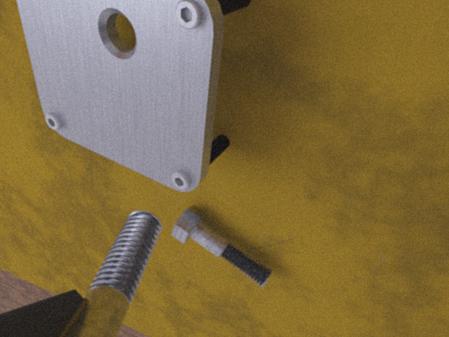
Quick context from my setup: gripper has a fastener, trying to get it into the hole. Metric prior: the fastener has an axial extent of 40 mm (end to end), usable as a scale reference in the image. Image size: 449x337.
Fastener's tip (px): (145, 222)
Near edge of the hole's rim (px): (127, 24)
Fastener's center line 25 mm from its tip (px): (94, 328)
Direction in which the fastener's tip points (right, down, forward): [0.11, -0.57, 0.81]
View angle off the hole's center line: 47°
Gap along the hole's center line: 0.0216 m
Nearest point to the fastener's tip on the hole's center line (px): (36, 59)
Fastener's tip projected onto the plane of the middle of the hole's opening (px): (197, 173)
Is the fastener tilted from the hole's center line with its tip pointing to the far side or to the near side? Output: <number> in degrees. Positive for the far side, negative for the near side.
+16
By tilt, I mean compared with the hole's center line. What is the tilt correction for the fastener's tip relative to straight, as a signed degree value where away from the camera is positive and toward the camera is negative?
-16°
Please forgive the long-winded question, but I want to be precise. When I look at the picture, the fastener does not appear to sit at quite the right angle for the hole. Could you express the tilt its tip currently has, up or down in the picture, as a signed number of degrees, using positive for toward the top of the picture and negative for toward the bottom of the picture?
+12°
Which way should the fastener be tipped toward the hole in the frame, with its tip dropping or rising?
dropping
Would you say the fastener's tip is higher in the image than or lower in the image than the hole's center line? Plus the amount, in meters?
Lower, 0.0386 m
